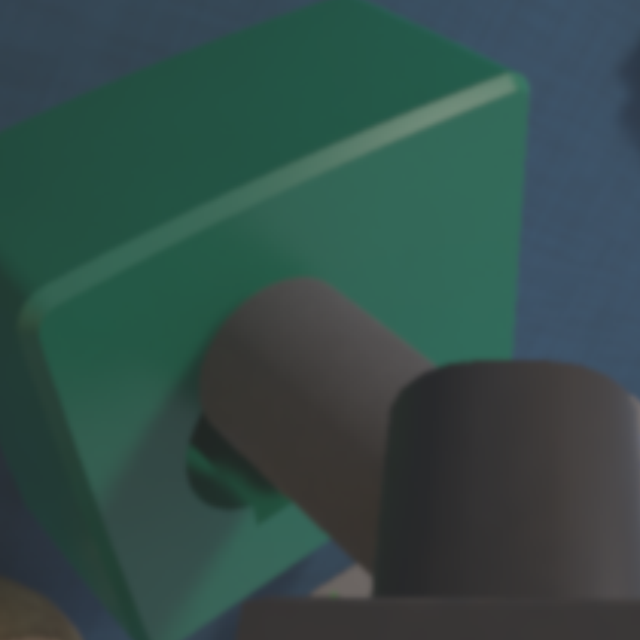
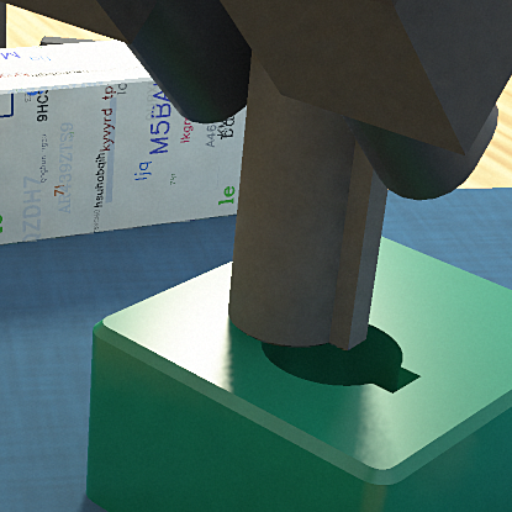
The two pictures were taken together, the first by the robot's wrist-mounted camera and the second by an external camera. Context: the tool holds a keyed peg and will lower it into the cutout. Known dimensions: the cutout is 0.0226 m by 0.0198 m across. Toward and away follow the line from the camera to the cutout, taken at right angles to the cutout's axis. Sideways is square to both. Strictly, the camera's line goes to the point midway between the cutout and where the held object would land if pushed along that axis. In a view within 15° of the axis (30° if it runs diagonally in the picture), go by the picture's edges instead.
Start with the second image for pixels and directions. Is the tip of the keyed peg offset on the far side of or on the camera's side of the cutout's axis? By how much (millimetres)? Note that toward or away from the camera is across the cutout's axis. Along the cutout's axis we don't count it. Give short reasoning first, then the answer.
The second image: tip at (288,318), cutout at (331,348)
The first image: tip at (272,355), cutout at (266,430)
Let g be the gap along the axis, d the offset away from the second image's camera, and s the offset to the right in the second image
s ≈ -6.5 mm
In the second image it looks 3.4 mm out along the axis: 0.87 g + 0.49 d + 0.01 s = 3.4
In the first image it looks -5.7 mm across the axis (down is positive): -0.99 d - 0.17 s = -5.7
Solving: g = 0.1 mm, d = 6.9 mm
Final answer: 6.9 mm to the far side
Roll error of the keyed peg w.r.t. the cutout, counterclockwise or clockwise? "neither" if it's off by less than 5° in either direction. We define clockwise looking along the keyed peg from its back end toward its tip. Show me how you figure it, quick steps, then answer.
Across its tip, its midline runs from (235,295) to (344,343)
Matched to the cutout, that would run from (237,294) to (342,344)
So it's rolled about 3° counterclockwise
Final answer: neither
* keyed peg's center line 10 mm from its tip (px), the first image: (334,408)
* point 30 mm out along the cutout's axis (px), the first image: (462,610)
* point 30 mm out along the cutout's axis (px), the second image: (358,148)
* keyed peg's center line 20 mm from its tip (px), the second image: (303,191)
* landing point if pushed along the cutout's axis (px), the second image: (288,319)
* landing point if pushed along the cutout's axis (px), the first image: (271,355)
